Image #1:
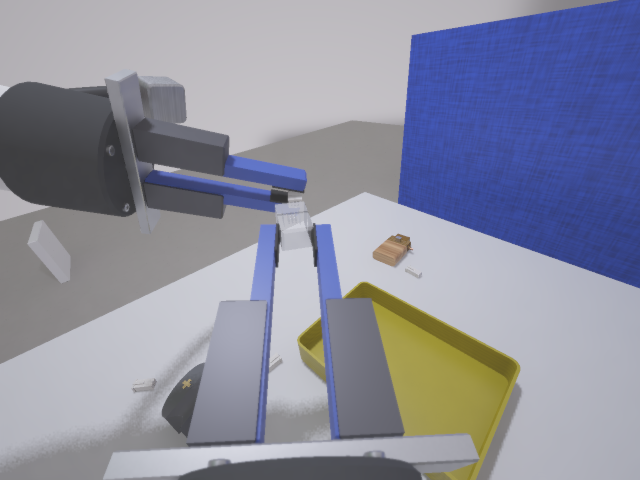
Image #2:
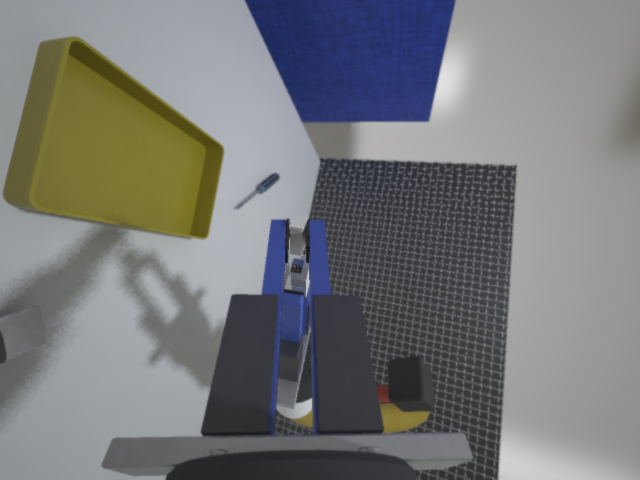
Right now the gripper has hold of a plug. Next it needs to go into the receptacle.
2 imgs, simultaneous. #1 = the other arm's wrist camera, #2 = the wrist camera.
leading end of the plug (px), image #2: [297, 250]
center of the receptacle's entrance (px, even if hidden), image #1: [289, 212]
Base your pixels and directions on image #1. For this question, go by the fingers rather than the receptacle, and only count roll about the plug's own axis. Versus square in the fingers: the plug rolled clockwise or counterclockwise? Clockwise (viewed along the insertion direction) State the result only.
clockwise
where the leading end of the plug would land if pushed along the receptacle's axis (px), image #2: [298, 258]
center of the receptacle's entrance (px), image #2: [296, 265]
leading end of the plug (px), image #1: [295, 203]
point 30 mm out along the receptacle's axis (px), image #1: [281, 185]
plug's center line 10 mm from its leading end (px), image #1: [295, 194]
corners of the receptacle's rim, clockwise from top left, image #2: [292, 257], [304, 260], [301, 273], [288, 271]
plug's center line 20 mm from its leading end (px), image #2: [298, 222]
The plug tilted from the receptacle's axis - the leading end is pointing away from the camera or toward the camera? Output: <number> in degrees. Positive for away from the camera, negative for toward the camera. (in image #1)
-2
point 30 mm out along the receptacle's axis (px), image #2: [294, 234]
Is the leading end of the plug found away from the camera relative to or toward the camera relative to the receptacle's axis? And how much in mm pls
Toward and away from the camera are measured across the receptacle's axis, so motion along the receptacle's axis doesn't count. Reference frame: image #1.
away, 1.3 mm
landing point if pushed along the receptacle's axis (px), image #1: [298, 212]
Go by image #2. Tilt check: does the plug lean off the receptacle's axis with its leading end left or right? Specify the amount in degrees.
left, 3 deg
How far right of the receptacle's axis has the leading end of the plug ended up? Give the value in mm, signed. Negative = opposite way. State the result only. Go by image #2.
1.1
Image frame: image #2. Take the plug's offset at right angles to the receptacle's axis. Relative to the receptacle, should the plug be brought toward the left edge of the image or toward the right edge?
It should be brought toward the left edge.
